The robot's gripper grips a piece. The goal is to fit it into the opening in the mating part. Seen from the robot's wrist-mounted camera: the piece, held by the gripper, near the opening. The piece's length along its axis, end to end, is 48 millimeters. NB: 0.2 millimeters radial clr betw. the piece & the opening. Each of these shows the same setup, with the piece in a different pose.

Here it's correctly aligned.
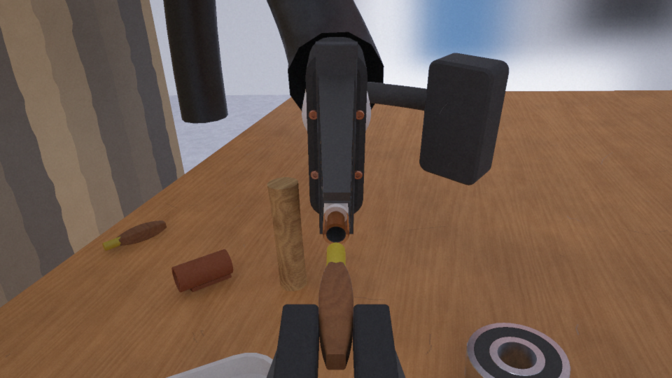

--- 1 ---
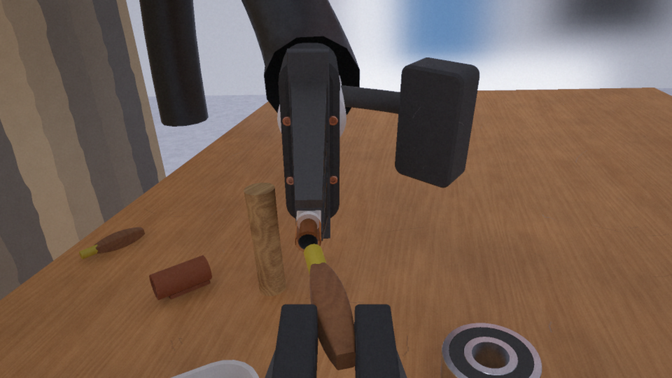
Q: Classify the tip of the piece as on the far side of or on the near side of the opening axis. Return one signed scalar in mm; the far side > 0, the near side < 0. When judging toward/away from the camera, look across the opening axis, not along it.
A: -3.4
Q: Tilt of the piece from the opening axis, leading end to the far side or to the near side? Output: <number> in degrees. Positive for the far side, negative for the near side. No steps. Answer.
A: 1
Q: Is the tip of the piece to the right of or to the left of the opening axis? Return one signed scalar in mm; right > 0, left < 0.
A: 1.8
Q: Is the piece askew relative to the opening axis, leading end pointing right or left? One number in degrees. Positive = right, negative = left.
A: -11
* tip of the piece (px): (312, 251)
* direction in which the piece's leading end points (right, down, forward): [-0.22, -0.49, 0.84]

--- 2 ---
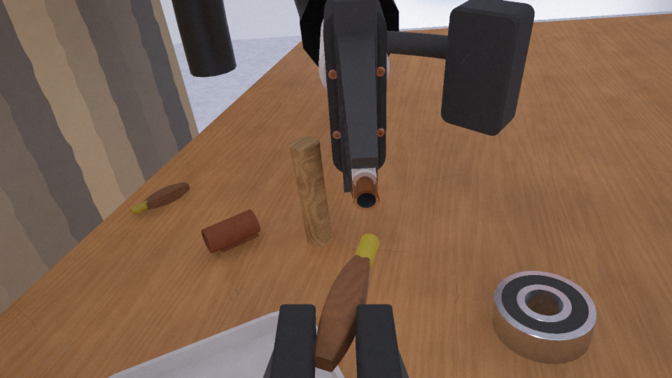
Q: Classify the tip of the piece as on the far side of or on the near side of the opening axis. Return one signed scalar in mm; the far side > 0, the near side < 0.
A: 1.7
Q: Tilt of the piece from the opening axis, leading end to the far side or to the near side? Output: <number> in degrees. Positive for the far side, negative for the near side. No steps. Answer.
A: 0
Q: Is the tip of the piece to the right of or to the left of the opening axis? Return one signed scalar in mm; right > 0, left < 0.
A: 0.1
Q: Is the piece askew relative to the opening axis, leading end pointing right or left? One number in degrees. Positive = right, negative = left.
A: 19
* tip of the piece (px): (370, 240)
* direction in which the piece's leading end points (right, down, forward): [0.32, -0.60, 0.73]
